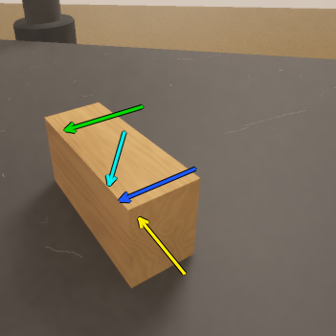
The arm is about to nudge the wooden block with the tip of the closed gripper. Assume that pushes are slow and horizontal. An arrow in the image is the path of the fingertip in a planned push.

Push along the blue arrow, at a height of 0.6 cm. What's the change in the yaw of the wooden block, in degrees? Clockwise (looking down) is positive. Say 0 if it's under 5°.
0
